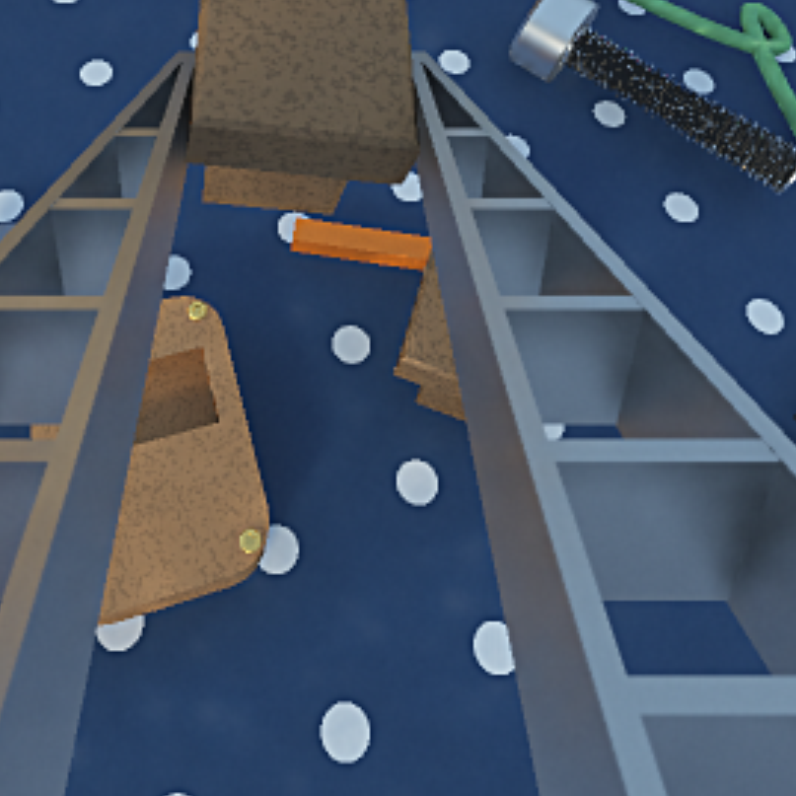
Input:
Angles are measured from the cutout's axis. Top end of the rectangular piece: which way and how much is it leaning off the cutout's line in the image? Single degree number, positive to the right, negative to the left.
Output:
8°
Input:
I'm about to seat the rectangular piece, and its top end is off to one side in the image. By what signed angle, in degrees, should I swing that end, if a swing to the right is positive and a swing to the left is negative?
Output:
-8°
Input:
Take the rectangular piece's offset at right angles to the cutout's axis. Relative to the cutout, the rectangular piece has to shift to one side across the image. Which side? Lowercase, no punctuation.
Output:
left
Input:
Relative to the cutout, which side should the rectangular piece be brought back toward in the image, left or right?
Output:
Left
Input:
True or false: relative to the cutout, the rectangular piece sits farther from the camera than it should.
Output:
True
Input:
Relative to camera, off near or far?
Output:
Far
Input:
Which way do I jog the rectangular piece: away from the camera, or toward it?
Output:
toward
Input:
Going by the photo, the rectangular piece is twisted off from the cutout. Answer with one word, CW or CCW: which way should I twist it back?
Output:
CCW
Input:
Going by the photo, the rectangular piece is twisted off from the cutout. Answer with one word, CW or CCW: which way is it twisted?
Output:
CW
